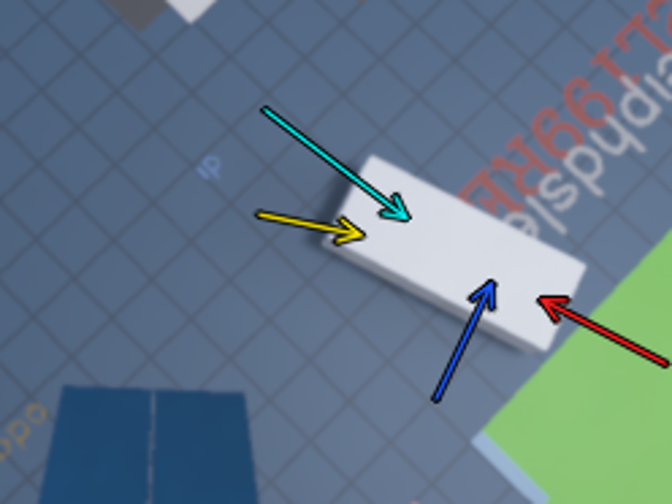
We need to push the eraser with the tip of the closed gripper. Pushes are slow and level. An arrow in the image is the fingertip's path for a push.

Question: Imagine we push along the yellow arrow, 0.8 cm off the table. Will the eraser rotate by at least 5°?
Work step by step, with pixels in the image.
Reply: The push goes from (259, 214) to (360, 234).
In the image, it goes mostly right.
The center of mass is at (450, 255).
The push's line passes through the center of mass.
Pushing right, through the center of mass, slides it with almost no turn.
Answer: No
